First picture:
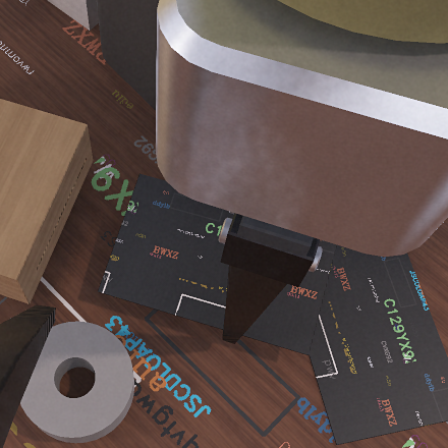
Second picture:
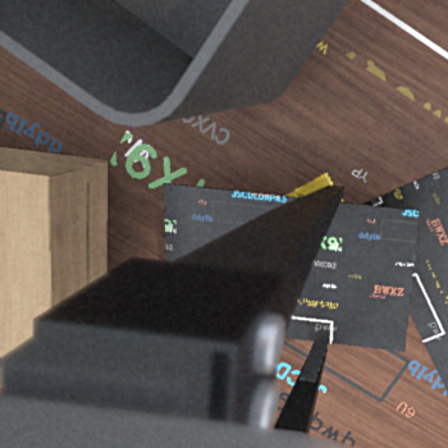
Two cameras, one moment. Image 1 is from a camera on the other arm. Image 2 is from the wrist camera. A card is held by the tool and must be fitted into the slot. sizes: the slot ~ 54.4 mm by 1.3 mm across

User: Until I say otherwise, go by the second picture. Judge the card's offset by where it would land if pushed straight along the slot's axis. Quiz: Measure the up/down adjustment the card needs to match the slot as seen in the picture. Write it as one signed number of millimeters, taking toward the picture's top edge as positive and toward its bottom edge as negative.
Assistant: -4.6 mm

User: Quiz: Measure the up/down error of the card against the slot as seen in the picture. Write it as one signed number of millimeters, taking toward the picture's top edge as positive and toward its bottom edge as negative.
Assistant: +4.6 mm
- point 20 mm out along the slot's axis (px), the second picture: [146, 267]
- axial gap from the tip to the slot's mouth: 23.6 mm
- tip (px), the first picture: [119, 231]
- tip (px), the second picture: [166, 256]

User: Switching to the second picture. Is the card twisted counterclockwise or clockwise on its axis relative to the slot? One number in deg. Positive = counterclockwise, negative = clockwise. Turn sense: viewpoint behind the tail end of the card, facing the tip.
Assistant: +5

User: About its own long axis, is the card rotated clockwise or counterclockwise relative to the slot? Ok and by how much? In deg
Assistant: counterclockwise, 5°
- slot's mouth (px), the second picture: [87, 260]
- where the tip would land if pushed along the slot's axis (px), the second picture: [99, 248]

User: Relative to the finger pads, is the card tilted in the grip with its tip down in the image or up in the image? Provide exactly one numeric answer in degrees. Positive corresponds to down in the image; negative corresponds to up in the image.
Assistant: +1

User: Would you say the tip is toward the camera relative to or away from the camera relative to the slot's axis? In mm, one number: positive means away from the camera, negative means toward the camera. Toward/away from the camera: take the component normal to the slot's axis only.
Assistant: +4.6

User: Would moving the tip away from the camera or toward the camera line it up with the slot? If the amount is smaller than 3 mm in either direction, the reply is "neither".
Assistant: toward

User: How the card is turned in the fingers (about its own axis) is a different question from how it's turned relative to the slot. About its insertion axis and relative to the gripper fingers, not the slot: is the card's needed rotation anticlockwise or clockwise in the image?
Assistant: clockwise
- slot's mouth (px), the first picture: [62, 212]
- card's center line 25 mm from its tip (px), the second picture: [237, 264]
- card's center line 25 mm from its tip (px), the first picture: [177, 247]
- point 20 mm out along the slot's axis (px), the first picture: [108, 227]
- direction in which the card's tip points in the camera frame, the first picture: [-0.95, -0.28, 0.15]

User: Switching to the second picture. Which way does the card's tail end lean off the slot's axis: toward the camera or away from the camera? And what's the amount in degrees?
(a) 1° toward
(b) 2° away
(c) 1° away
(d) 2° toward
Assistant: d

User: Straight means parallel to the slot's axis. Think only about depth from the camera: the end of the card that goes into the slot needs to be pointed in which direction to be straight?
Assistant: Toward the camera
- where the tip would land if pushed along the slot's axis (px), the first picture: [66, 214]
